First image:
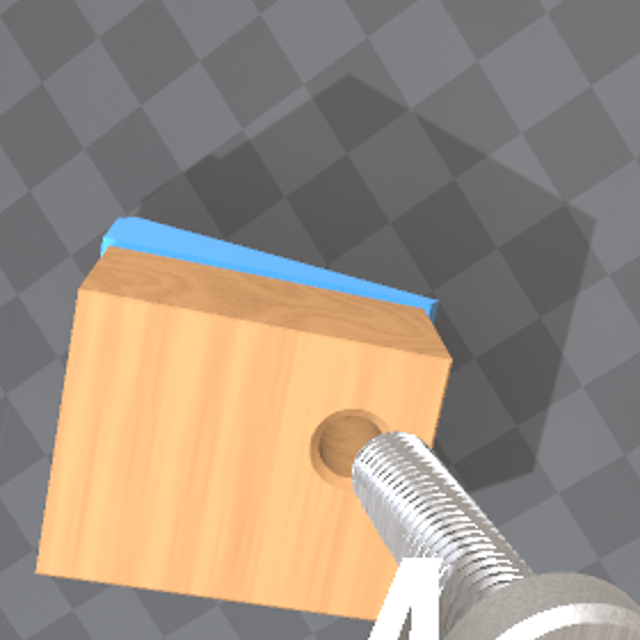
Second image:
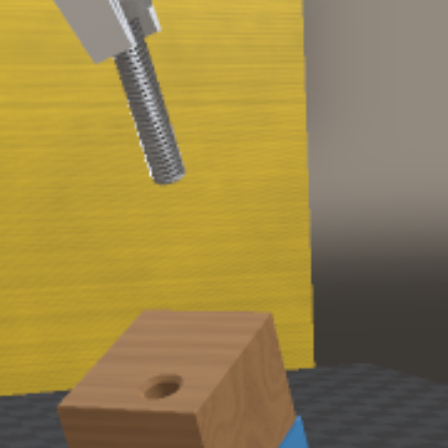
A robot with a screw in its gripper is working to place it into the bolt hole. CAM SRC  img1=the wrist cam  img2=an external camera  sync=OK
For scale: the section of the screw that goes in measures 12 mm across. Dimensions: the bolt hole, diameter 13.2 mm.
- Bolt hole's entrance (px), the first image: (352, 450)
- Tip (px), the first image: (393, 471)
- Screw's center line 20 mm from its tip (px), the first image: (430, 524)
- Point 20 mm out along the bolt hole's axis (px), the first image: (359, 483)
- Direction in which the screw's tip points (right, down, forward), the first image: [-0.31, -0.30, 0.90]
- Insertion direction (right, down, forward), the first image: [-0.18, -0.30, 0.94]
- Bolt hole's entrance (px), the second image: (160, 386)
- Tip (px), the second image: (169, 176)
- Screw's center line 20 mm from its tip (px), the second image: (153, 125)
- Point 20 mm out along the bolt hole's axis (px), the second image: (147, 339)
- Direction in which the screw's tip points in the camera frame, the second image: [0.23, 0.83, 0.51]
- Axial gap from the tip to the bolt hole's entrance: 82.1 mm
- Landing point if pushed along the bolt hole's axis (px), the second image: (221, 382)
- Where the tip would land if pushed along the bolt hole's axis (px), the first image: (354, 335)
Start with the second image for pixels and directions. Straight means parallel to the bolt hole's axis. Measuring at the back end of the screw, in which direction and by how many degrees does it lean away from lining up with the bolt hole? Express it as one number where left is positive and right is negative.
+3.0°
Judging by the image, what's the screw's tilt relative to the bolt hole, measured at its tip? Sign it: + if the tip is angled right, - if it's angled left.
3.0°
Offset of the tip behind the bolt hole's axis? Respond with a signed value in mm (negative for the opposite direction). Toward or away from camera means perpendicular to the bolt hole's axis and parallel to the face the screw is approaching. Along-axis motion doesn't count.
-8.8
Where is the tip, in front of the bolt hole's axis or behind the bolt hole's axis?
In front
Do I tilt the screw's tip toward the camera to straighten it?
Yes.
